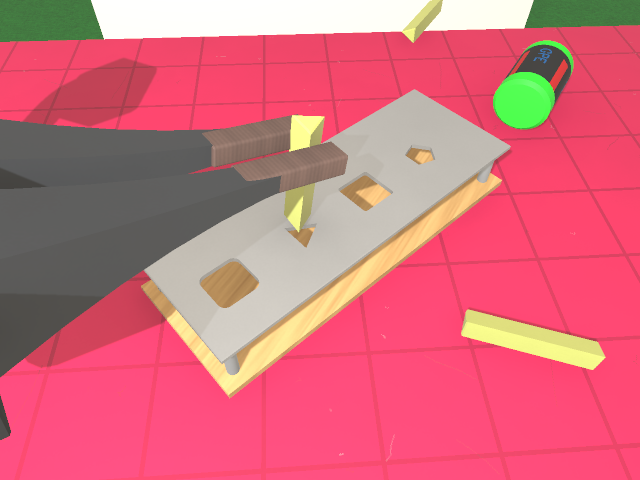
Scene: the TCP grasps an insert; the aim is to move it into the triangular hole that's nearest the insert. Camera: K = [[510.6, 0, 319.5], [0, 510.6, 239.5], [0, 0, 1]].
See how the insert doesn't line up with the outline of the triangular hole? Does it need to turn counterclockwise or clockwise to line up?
counterclockwise

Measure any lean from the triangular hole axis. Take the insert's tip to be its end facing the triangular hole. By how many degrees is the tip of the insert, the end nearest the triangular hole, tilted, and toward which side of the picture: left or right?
6° to the left

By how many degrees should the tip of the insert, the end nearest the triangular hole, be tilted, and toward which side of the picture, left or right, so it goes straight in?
6° to the right

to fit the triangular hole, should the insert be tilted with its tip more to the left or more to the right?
right

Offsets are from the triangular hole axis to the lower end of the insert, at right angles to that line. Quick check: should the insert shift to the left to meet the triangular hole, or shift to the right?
It should shift to the right.

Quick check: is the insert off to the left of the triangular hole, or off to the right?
It's off to the left.

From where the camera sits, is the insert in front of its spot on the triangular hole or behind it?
behind

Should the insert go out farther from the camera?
No

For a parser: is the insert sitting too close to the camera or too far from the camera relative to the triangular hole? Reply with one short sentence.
It is too far from the camera.
